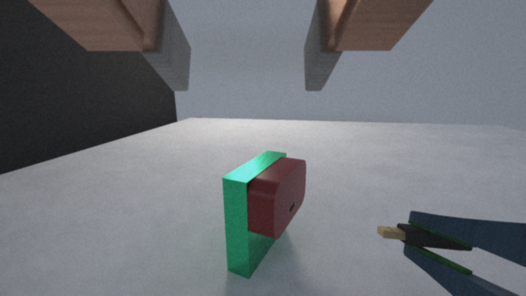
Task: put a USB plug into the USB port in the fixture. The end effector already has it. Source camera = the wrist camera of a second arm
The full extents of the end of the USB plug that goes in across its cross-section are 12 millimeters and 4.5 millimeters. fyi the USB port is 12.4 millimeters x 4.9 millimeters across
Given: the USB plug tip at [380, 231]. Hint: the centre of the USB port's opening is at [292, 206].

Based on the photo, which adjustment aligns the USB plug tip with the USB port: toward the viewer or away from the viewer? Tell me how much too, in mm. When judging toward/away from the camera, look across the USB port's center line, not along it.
Hard to tell from this view: somewhere between 3 mm away and 14 mm away. A closer look or another angle would help.
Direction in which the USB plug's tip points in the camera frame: [-0.99, -0.04, 0.17]
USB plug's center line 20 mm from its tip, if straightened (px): [419, 240]
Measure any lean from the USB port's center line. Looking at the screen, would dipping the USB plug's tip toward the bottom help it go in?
No
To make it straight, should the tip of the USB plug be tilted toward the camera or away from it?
The tip should be tilted 14° away from the camera.
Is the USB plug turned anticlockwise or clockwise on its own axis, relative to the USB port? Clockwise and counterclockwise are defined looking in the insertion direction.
Clockwise
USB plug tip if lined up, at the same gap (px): [380, 227]
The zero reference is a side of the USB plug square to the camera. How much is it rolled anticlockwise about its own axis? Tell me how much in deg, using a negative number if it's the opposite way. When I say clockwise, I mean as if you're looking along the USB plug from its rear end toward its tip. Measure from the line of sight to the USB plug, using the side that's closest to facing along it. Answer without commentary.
13
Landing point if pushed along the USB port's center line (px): [288, 209]
